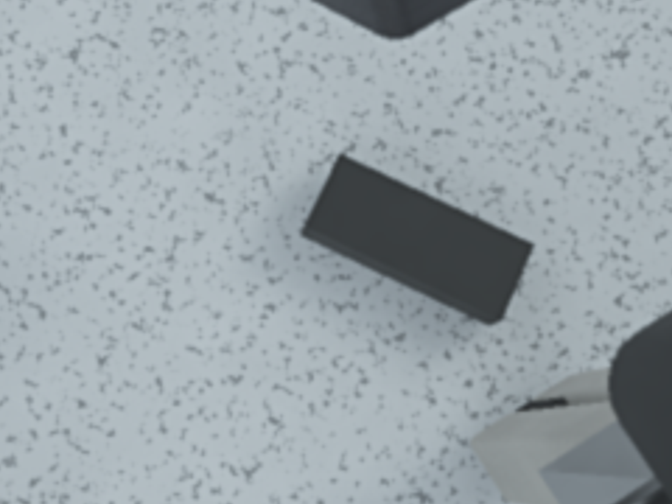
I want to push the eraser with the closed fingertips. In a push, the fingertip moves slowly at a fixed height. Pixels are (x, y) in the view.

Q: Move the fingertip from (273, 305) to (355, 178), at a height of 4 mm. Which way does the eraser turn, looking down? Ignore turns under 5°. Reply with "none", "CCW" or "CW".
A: CW
